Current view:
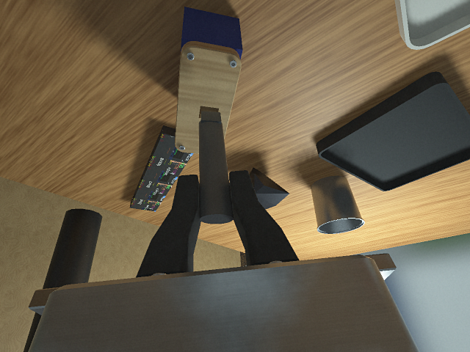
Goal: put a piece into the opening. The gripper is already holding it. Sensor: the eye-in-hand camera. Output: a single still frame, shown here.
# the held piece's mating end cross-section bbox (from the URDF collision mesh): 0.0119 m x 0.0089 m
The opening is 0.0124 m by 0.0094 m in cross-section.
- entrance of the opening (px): (208,113)
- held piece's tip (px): (210,117)
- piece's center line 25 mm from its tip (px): (211,142)
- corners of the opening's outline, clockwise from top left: (200,105), (219,108), (216,120), (198,117)
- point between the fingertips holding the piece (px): (214,183)
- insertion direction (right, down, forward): [-0.10, -0.73, 0.68]
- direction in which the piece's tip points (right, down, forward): [-0.10, -0.73, 0.68]
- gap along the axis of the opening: 12 mm
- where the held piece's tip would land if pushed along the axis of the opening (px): (209,107)
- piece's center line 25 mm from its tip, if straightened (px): (211,142)
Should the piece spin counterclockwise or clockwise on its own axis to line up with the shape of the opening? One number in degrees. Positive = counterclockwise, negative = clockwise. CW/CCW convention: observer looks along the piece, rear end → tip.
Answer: -4
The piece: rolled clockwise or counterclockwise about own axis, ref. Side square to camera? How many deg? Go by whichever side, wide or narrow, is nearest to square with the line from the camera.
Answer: 8 degrees clockwise
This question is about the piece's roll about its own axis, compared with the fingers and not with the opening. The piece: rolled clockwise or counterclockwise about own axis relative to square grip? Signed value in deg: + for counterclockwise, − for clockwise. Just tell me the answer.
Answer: -9
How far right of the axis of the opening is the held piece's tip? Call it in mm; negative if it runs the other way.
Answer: 1
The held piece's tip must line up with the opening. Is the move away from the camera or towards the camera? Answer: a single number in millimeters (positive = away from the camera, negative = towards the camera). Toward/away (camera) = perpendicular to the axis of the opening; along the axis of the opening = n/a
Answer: 4
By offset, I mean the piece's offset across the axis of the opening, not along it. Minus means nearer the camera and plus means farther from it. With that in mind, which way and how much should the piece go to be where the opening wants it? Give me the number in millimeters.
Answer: +4 mm
